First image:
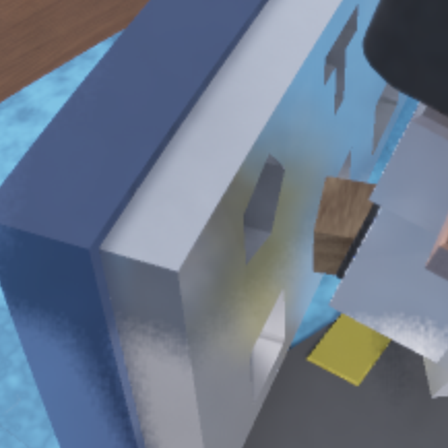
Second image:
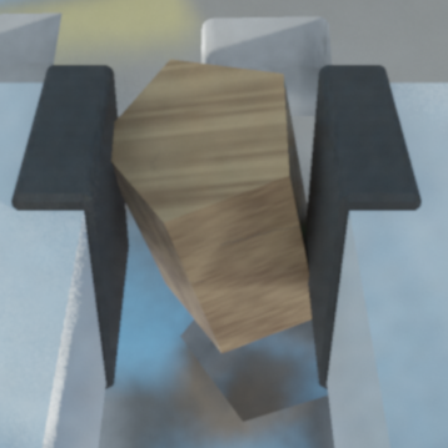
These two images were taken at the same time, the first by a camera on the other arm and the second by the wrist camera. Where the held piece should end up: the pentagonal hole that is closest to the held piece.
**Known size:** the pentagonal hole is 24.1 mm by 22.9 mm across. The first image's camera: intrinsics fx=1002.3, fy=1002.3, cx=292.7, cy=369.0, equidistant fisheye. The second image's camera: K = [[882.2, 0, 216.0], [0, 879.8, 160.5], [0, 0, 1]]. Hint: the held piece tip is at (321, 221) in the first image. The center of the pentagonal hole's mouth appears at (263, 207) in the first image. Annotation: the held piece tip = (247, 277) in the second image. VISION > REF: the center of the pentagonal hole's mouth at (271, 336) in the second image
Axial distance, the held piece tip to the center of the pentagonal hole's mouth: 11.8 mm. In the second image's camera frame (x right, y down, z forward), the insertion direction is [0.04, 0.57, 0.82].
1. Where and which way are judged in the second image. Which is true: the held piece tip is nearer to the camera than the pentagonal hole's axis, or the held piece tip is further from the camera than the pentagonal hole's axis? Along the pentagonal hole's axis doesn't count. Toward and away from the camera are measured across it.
Further

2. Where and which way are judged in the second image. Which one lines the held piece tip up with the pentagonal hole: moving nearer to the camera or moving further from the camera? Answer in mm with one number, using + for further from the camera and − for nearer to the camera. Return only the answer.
-3.0

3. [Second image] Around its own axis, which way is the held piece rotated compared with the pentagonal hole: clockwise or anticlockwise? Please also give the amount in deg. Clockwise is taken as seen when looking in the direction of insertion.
Anticlockwise, 1°

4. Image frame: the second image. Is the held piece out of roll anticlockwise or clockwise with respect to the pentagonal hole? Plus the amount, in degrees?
Anticlockwise, 1°

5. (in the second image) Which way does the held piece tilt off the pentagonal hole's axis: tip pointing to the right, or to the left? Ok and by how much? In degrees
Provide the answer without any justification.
Right, 8°
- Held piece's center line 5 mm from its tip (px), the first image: (345, 225)
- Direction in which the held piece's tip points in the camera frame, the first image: [-0.98, -0.18, 0.13]
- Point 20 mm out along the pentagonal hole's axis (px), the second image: (273, 268)
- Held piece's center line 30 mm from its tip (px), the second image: (203, 142)
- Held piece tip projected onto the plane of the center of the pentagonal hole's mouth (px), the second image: (248, 315)
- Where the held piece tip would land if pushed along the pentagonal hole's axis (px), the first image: (269, 207)
